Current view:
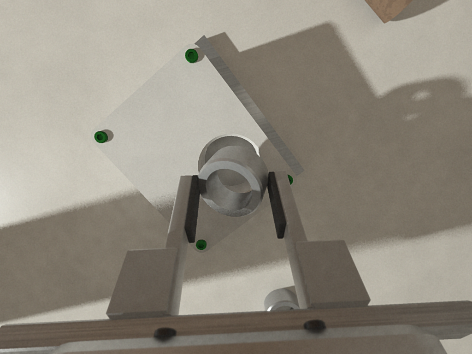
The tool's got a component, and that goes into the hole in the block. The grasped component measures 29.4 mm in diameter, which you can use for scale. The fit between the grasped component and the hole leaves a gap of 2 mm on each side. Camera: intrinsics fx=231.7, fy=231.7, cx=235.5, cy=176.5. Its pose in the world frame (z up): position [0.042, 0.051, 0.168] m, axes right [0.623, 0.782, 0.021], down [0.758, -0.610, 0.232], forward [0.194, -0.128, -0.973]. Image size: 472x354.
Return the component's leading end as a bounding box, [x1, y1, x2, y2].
[209, 145, 268, 200]
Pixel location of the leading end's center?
(237, 174)
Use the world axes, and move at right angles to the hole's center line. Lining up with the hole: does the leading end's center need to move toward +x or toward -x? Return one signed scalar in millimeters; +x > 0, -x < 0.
-2.3
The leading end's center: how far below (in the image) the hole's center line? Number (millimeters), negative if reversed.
+0.4
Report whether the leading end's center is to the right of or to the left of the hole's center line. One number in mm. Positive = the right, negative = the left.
+3.2
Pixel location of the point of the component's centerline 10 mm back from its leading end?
(231, 185)
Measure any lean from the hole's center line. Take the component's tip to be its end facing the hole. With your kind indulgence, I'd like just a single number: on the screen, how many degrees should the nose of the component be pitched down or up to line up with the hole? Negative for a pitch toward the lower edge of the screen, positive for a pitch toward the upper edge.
-16°
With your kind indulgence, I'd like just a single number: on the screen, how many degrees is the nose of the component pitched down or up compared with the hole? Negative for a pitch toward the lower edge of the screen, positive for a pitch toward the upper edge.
+16°
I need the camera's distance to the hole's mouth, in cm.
12.6 cm
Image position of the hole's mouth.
(231, 167)
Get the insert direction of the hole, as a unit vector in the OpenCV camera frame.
[-0.02, -0.23, 0.97]
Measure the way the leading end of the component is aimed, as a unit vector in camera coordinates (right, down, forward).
[0.29, -0.48, 0.83]
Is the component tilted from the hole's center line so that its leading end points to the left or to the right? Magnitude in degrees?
right, 18°
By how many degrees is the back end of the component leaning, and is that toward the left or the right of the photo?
18°, toward the left.
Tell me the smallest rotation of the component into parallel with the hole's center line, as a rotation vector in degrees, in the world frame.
[-24, -2, 0]
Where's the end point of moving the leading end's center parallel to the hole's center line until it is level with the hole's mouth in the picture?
(236, 167)
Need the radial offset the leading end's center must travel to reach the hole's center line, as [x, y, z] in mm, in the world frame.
[-2.3, -2.3, 0.0]
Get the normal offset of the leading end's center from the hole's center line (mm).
3.2 mm
